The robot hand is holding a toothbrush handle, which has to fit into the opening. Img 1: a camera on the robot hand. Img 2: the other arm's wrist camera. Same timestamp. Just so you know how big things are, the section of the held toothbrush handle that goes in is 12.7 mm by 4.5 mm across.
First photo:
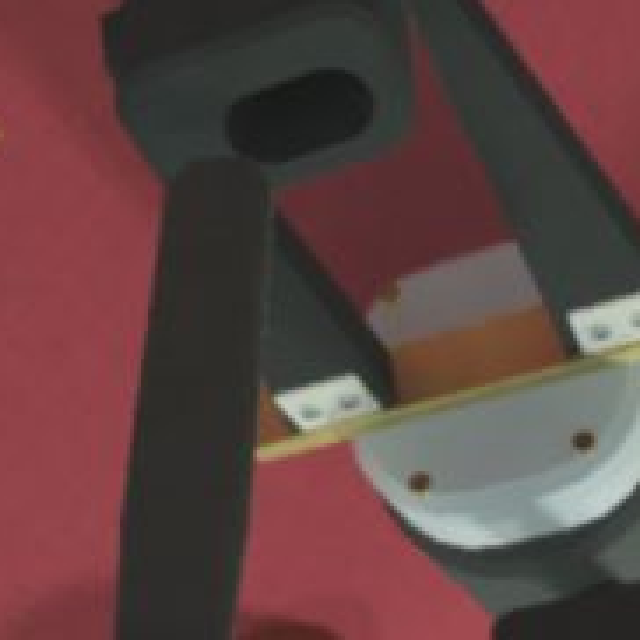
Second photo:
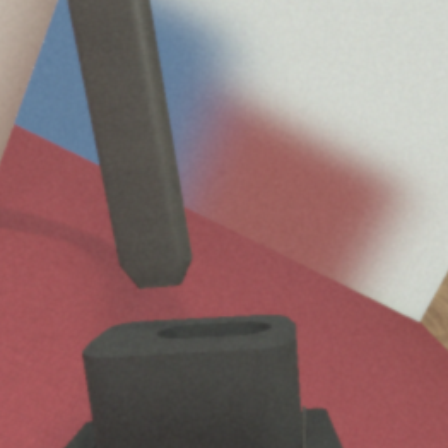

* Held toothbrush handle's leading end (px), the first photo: (222, 166)
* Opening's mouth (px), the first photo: (298, 118)
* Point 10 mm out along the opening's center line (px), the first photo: (299, 176)
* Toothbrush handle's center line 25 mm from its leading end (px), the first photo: (205, 332)
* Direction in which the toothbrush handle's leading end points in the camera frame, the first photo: [0.00, -0.87, 0.50]
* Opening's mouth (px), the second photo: (214, 329)
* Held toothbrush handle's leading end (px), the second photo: (160, 286)
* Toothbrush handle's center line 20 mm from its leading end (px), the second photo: (137, 159)
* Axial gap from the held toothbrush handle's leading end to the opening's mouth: 7.3 mm
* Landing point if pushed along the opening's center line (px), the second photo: (165, 329)
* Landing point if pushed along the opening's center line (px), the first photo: (223, 124)
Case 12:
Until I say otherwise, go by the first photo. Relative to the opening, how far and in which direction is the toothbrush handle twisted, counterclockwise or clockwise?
It's twisted 16° clockwise.
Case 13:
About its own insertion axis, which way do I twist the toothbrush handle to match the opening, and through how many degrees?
Counterclockwise, through 16 degrees.
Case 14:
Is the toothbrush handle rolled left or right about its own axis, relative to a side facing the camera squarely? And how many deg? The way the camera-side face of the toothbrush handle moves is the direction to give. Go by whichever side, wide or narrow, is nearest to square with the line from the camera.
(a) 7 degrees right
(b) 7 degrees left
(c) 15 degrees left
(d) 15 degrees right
c
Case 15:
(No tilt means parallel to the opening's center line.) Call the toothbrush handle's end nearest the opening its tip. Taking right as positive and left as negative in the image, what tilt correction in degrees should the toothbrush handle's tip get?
-3°
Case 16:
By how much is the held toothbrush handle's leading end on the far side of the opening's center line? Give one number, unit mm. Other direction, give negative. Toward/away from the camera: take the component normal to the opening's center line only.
1.4
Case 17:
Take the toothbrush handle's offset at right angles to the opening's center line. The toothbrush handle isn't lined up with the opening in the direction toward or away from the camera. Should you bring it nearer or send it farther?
Nearer
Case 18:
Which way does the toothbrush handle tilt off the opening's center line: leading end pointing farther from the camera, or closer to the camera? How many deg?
2 degrees closer
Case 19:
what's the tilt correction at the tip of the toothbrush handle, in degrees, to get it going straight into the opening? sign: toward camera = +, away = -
-2°
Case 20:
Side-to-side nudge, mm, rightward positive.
8.8 mm
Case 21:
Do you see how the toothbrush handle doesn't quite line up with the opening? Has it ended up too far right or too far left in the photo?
It's ended up too far left.
